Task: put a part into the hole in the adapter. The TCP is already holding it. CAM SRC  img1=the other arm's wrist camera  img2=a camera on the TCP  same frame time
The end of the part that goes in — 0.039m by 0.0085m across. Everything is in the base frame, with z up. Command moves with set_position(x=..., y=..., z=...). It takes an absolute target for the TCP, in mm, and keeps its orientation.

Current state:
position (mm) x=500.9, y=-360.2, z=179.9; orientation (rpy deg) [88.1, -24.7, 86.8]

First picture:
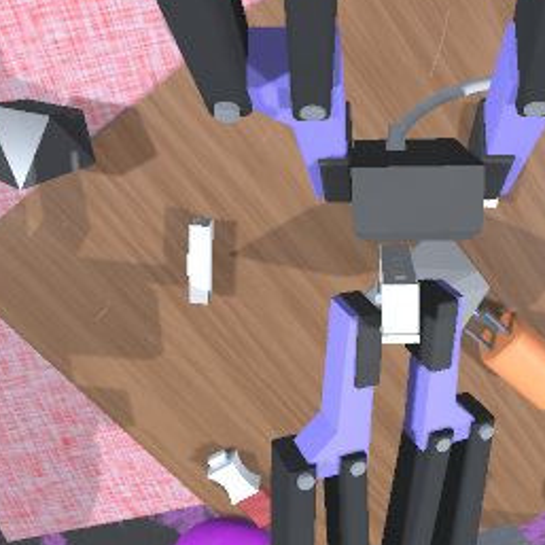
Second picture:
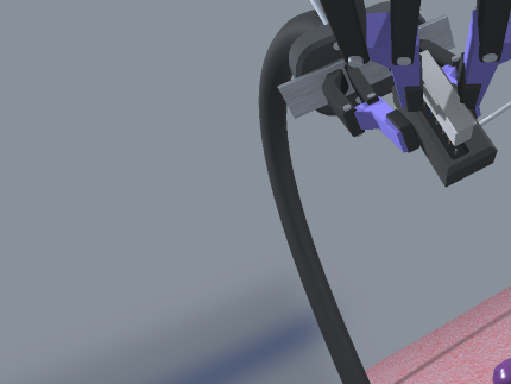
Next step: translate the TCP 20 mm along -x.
set_position(x=480.9, y=-360.2, z=179.9)

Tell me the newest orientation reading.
[88.1, -24.7, 86.8]
